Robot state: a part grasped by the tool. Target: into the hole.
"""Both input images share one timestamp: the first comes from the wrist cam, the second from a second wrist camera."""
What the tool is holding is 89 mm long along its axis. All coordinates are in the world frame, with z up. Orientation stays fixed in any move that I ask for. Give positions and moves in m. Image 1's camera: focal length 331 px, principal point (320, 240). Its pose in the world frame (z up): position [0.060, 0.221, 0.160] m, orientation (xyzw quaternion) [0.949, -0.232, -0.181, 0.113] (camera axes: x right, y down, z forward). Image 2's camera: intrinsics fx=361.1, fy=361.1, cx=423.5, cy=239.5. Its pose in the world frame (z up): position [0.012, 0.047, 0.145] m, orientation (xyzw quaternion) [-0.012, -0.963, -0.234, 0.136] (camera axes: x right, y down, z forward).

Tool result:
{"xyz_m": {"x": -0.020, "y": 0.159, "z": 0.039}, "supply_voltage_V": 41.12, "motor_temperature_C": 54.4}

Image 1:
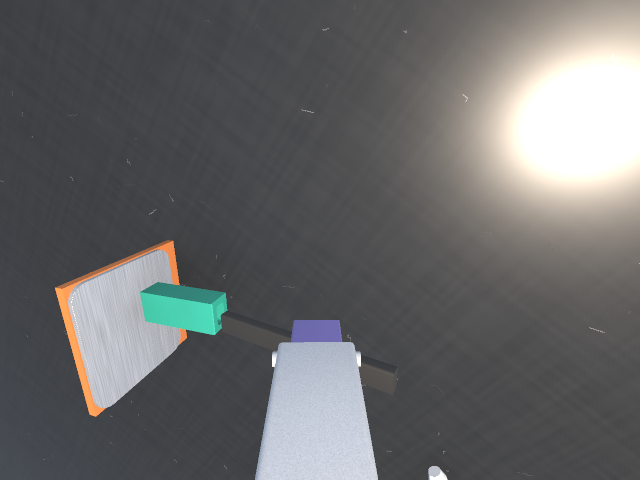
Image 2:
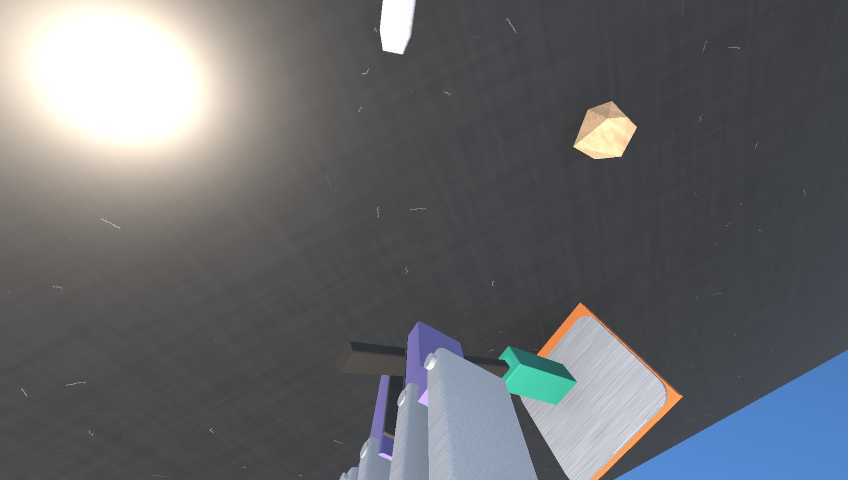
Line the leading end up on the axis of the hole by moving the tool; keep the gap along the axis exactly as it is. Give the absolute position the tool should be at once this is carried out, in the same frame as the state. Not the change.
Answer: {"x": -0.020, "y": 0.160, "z": 0.034}
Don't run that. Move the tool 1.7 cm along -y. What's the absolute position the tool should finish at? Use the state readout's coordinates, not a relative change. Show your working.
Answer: Now at {"x": -0.020, "y": 0.159, "z": 0.039}
Move by {"x": 0.000, "y": -0.017, "z": 0.000}
x: -0.020 + 0.000 = -0.020
y: 0.159 - 0.017 = 0.142
z: 0.039 + 0.000 = 0.039
=> {"x": -0.020, "y": 0.142, "z": 0.039}
